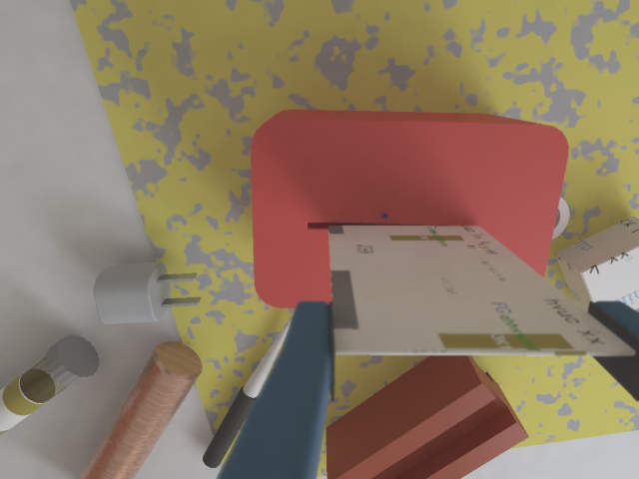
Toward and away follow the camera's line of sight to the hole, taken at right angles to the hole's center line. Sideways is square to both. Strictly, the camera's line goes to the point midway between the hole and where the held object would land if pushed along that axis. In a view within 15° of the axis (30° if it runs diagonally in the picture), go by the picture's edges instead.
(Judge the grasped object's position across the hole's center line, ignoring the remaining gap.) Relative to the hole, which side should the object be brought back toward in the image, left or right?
Left
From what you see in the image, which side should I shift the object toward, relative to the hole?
The left
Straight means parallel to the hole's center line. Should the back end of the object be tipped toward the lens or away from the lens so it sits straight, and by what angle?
Away from the lens, 2°
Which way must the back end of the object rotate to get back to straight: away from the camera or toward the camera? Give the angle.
Away from the camera, 2°
